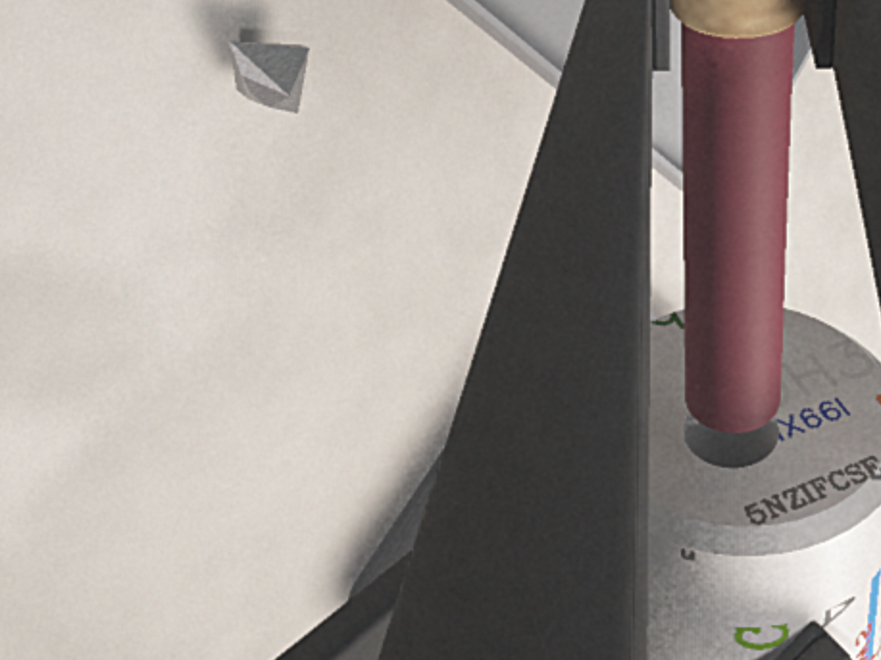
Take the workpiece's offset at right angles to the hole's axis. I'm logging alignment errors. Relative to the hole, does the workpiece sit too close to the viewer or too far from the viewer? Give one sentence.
It sits too close to the viewer.
